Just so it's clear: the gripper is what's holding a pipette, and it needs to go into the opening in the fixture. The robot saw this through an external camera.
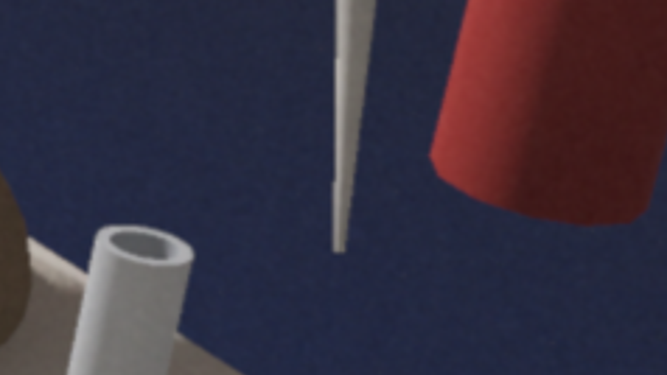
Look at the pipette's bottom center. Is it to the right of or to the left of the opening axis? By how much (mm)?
22.4 mm right
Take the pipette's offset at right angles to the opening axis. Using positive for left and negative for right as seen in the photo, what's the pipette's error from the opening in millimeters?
-22.4 mm
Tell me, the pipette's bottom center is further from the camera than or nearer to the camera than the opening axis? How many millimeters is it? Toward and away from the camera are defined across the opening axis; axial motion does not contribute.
8.7 mm further
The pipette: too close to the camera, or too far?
Too far
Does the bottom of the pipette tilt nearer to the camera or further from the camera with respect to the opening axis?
nearer
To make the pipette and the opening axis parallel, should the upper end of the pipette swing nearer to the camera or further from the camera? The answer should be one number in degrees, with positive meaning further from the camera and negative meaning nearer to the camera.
-20
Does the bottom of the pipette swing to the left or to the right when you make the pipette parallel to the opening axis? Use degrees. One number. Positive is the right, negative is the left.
-8
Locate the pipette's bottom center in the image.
(339, 251)
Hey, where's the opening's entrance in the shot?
(144, 245)
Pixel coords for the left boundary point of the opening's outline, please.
(109, 237)
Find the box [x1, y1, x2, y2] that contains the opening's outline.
[109, 230, 180, 260]
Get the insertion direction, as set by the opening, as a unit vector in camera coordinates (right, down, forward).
[-0.14, 0.93, 0.34]
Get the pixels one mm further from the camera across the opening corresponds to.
3.0
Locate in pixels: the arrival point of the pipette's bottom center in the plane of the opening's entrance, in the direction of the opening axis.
(336, 262)
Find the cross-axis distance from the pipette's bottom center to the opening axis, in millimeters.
24.1
